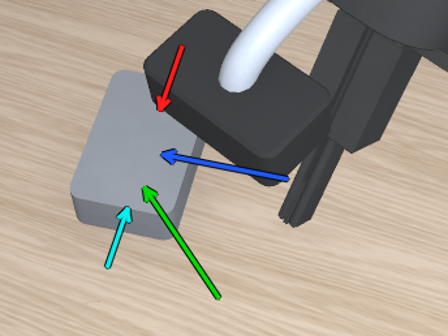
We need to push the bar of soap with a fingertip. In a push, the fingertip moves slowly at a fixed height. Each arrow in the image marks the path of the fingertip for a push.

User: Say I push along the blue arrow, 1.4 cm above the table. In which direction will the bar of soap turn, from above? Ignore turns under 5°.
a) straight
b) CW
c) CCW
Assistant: a
